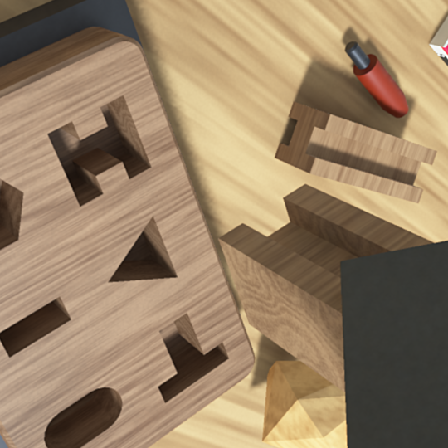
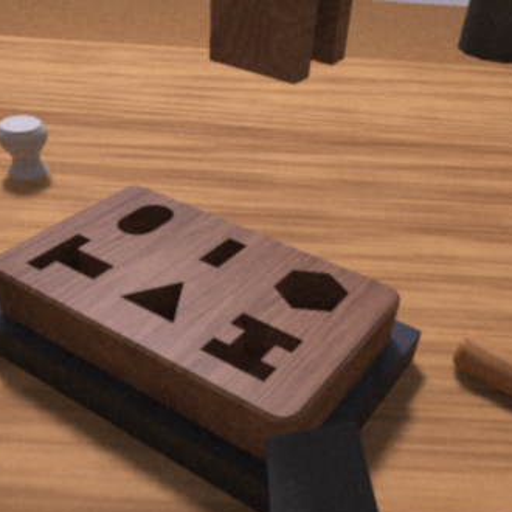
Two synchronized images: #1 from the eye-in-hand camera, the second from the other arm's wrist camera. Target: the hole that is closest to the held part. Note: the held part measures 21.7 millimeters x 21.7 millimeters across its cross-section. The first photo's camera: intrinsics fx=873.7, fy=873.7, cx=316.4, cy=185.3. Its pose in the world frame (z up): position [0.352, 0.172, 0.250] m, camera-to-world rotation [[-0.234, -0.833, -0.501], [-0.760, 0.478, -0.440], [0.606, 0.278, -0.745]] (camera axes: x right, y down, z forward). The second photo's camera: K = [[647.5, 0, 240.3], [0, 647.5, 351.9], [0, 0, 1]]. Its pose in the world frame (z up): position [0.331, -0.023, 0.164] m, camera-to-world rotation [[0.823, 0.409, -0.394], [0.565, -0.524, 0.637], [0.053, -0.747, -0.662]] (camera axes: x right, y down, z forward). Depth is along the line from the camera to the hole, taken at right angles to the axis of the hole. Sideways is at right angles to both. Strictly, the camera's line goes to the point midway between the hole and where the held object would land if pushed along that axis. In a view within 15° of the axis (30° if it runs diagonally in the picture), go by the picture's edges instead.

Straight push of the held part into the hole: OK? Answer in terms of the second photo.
Yes. It's lined up and straight, so guide it straight in.
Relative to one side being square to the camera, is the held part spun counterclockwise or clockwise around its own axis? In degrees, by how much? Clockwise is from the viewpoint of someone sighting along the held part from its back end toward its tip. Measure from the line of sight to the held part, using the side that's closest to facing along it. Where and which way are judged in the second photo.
Clockwise, 30°
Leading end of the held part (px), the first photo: (277, 254)
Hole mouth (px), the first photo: (101, 151)
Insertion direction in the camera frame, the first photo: [-0.61, -0.28, 0.75]
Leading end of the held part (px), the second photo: (277, 59)
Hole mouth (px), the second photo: (252, 345)
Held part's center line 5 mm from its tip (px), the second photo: (279, 35)
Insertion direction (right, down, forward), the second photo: [-0.05, 0.75, 0.66]
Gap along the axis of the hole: 84 mm
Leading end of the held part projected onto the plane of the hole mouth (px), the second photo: (252, 345)
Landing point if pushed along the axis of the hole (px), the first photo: (101, 150)
